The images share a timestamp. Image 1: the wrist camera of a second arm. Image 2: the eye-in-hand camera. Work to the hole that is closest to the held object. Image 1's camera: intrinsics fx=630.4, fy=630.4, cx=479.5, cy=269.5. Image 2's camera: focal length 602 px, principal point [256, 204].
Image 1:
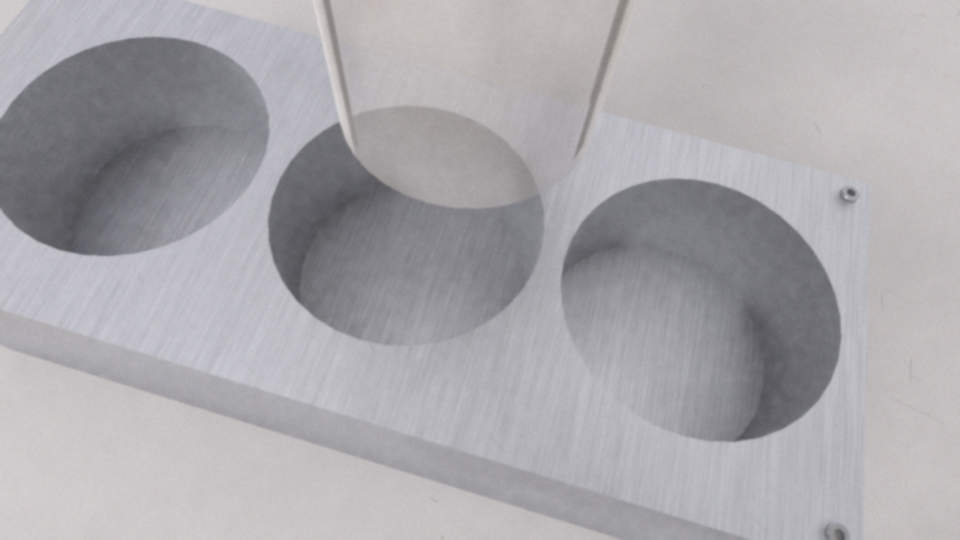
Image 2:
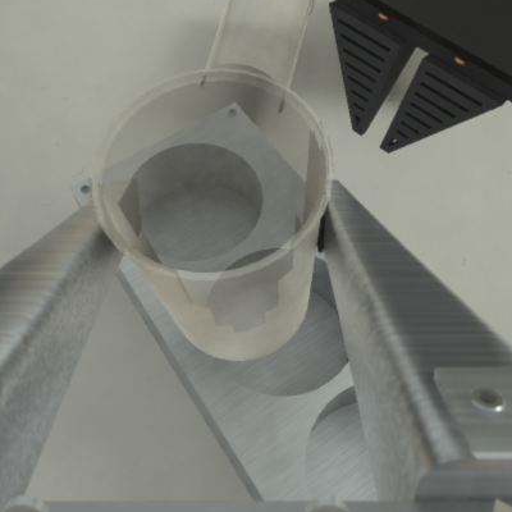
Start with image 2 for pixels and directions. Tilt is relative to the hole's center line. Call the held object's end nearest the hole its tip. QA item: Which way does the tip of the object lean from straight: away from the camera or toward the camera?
The tip leans 4.4° away from the camera.

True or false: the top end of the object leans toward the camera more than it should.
True

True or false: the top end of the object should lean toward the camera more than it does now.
False

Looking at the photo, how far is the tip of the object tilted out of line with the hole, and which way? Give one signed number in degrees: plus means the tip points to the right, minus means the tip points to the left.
2.8°

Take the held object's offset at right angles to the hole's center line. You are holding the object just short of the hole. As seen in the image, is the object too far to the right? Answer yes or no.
No
